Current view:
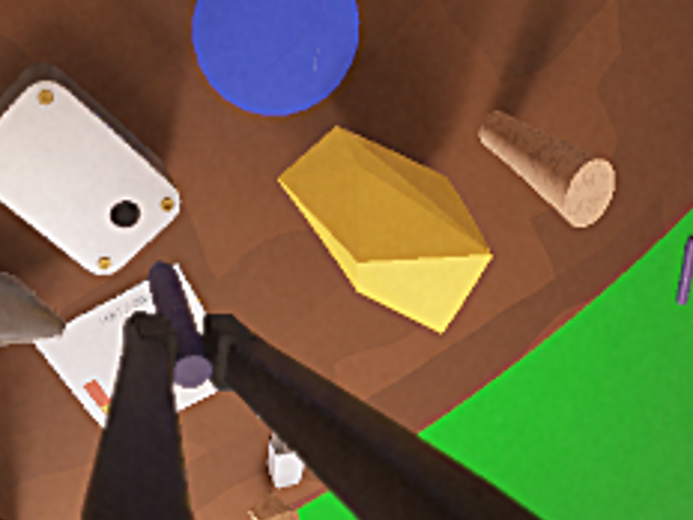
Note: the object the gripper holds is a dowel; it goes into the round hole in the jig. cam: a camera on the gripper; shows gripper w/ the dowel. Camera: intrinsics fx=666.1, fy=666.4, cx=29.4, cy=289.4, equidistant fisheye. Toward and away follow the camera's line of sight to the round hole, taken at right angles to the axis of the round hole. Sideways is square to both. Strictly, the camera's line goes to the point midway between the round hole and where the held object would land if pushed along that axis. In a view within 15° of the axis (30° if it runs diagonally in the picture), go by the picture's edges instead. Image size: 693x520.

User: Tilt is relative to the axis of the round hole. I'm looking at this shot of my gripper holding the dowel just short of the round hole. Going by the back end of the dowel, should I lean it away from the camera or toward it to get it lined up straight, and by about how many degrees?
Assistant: Away from the camera, 3°

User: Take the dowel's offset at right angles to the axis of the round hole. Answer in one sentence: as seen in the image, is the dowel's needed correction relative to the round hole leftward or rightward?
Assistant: Its needed correction is leftward.

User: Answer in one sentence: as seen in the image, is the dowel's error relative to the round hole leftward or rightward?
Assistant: Its error is rightward.

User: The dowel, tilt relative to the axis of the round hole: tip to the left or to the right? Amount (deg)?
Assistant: 1° right

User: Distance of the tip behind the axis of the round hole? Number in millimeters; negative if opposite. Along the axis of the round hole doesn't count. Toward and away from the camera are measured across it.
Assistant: -0.9

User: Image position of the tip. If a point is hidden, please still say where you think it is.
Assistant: (160, 269)

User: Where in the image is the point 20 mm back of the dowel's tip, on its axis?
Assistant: (172, 309)

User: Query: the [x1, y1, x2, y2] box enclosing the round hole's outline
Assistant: [110, 201, 140, 228]

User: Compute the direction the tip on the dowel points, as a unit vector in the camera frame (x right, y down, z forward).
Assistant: [0.02, -0.49, 0.87]

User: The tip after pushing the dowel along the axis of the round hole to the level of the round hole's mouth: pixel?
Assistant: (137, 207)
